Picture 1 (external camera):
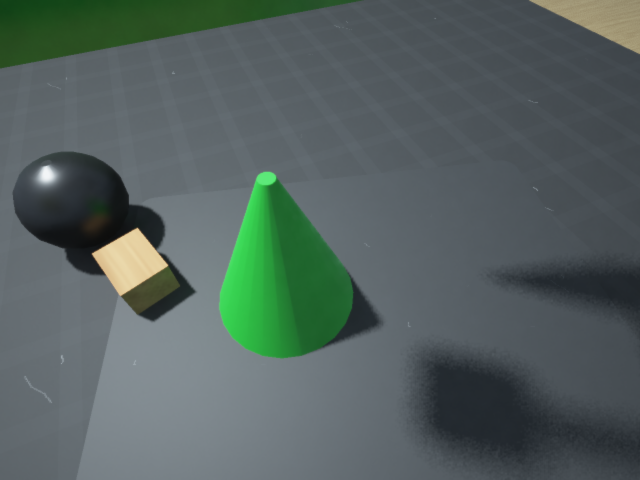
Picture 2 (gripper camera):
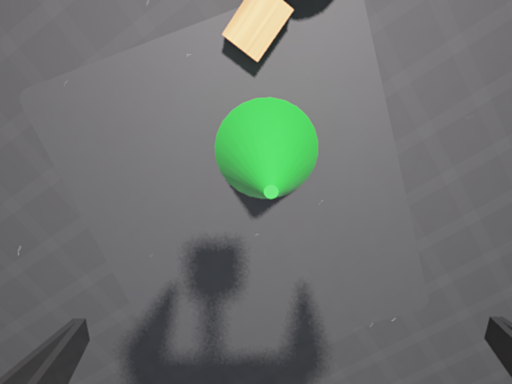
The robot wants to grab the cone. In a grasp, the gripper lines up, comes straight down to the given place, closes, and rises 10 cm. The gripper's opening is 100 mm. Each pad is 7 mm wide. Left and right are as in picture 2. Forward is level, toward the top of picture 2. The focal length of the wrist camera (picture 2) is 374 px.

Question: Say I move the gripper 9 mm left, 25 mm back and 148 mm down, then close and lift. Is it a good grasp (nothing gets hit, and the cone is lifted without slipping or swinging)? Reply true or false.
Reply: false

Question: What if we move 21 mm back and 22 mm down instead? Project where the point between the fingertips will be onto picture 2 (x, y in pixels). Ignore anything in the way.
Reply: (279, 334)

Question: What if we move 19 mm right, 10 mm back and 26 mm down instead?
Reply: (339, 297)

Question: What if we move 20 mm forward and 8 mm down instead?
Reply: (287, 242)

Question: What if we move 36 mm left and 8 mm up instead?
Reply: (132, 353)

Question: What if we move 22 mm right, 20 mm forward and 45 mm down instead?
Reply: (343, 190)
